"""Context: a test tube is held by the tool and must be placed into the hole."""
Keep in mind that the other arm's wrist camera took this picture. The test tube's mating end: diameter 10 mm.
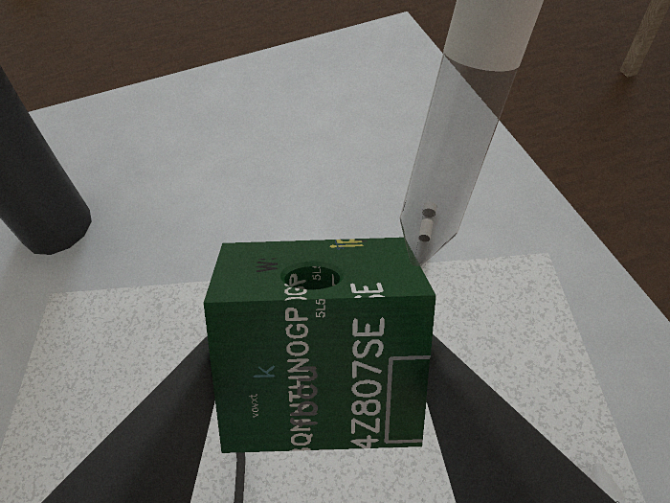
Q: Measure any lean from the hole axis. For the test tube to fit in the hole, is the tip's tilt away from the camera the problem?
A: Yes

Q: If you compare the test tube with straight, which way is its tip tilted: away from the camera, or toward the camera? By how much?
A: Away from the camera, 16 degrees

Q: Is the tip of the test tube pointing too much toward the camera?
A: No

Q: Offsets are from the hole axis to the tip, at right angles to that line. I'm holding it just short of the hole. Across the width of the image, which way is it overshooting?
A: To the right.

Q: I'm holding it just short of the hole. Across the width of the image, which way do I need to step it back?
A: To the left.

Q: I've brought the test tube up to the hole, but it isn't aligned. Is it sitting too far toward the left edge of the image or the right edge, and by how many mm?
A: The right edge, 20.7 mm

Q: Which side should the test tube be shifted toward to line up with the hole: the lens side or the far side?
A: the far side

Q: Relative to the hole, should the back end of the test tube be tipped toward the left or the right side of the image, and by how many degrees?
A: Toward the left side, 8 degrees

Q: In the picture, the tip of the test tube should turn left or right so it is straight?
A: right
